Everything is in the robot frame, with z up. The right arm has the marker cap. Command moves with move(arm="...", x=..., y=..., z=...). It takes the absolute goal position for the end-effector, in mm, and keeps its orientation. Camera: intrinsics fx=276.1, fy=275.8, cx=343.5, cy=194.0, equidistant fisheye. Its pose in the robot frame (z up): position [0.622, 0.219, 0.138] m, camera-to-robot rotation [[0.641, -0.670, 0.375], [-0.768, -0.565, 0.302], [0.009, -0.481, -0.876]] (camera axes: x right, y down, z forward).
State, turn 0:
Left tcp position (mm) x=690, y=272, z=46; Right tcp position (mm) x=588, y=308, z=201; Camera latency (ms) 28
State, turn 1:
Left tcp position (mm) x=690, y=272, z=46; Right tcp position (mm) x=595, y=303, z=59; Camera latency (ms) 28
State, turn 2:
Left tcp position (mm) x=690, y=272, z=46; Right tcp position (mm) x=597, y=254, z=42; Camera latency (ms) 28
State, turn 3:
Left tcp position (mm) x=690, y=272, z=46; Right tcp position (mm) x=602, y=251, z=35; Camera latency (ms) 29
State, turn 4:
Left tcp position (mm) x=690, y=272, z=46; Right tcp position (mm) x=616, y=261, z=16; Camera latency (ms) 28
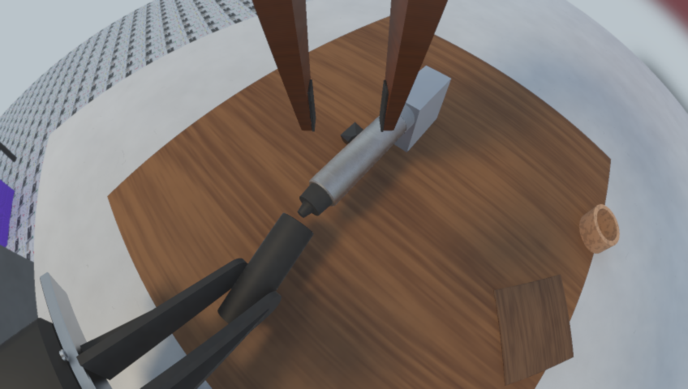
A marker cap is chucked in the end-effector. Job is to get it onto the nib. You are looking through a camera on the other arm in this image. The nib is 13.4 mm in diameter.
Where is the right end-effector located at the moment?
x=616, y=261, z=16
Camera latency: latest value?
28 ms
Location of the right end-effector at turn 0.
x=588, y=308, z=201
